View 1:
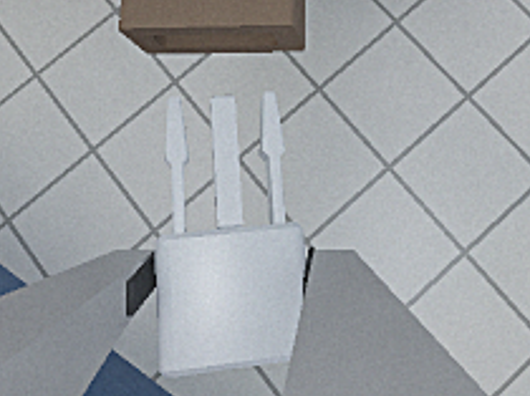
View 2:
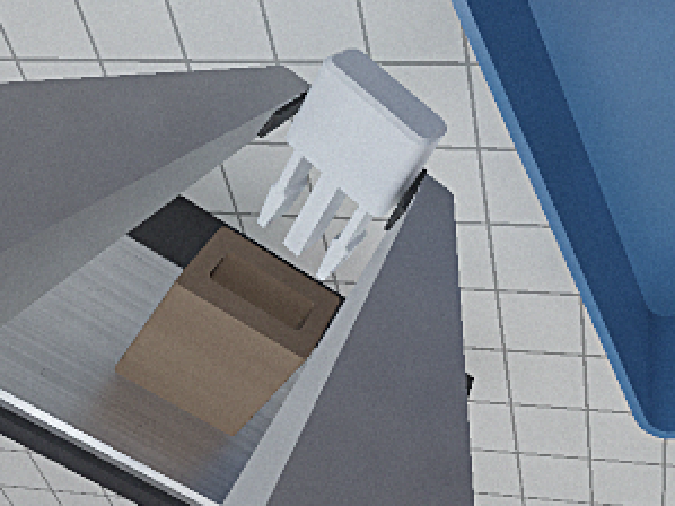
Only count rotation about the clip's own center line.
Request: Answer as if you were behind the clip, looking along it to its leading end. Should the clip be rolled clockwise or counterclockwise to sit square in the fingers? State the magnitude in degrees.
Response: counterclockwise, 12 deg

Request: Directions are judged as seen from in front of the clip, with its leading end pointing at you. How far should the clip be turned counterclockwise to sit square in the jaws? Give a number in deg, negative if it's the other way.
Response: -12

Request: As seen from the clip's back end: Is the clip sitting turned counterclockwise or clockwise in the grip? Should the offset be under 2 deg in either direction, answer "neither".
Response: clockwise
